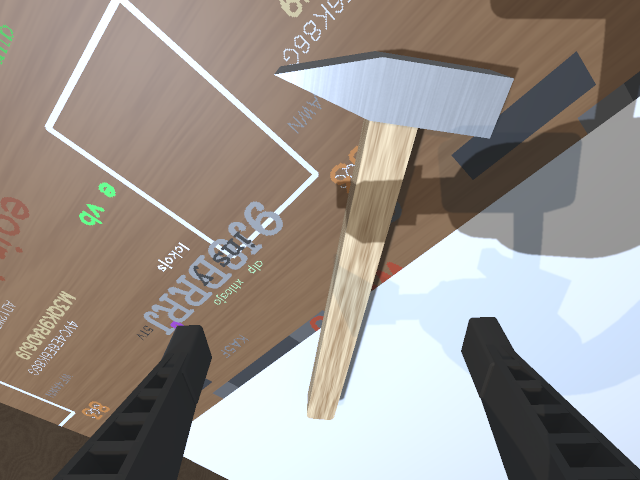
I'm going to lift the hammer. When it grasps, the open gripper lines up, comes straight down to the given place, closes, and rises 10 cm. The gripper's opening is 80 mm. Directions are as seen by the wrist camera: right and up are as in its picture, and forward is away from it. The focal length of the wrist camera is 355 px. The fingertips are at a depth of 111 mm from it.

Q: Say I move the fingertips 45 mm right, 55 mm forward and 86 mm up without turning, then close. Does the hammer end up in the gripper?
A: Yes.
